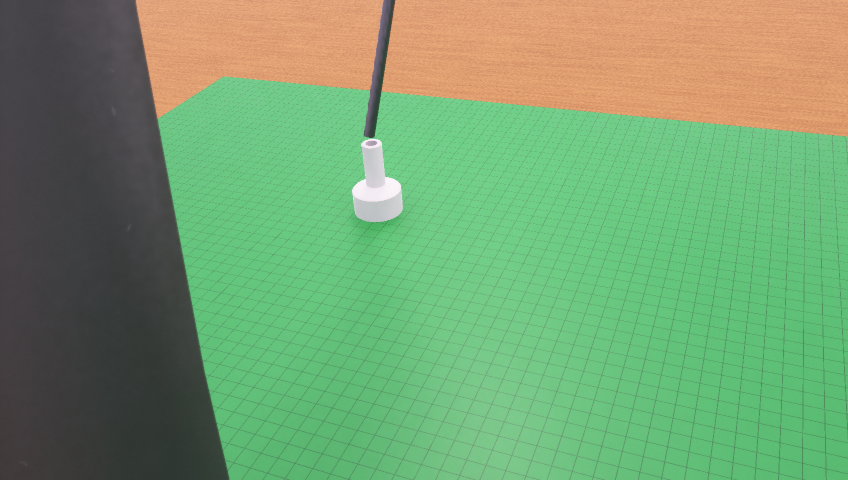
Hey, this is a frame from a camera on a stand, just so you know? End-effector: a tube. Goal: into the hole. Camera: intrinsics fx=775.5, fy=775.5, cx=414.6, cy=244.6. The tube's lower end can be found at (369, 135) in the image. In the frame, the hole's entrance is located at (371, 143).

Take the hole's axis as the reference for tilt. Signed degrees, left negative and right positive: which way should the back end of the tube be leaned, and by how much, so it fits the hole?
-14°
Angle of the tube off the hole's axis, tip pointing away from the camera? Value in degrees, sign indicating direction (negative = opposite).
-6
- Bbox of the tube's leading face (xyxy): [363, 133, 374, 137]
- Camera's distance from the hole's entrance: 53.3 cm
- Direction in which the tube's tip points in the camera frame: [-0.17, 0.88, 0.44]
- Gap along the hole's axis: 5.0 mm
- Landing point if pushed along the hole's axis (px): (369, 142)
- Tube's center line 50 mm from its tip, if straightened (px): (361, 65)
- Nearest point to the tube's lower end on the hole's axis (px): (370, 136)
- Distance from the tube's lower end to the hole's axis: 1.6 mm
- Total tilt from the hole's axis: 15°
